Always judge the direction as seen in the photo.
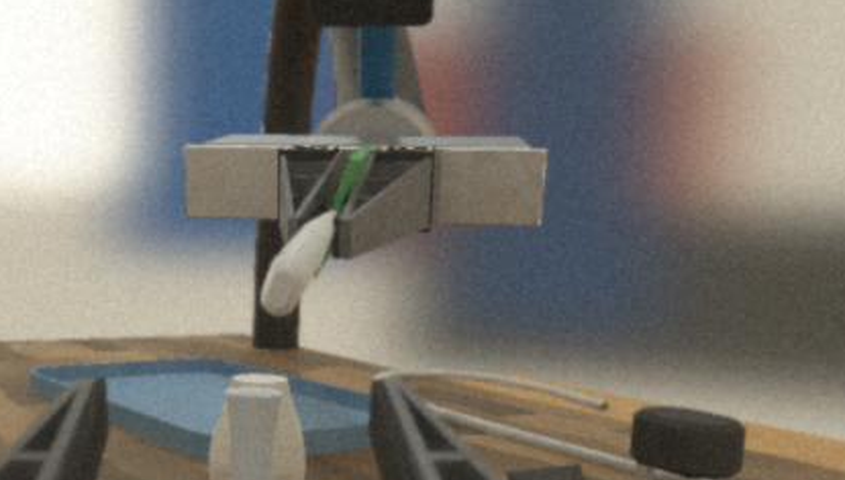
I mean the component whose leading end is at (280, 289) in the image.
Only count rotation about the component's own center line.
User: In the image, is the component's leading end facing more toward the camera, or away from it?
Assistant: Toward

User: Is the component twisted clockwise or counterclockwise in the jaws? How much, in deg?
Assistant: Clockwise, 19°
